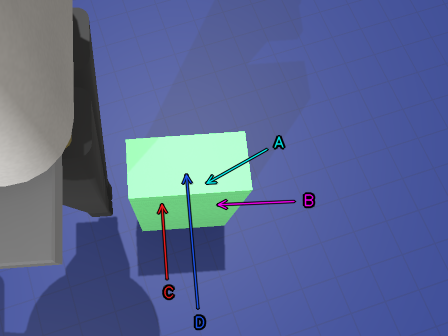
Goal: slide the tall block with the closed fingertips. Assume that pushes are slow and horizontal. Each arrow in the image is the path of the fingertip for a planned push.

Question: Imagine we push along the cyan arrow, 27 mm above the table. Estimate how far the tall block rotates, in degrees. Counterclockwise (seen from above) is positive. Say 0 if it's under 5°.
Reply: 0
